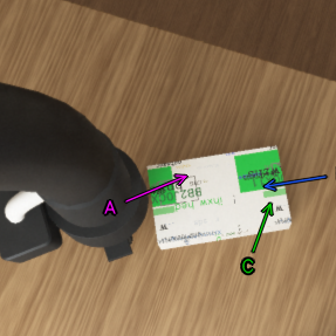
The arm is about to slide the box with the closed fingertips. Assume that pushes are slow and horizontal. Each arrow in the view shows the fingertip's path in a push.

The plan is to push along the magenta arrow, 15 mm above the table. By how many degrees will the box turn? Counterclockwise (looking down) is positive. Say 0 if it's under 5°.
-13
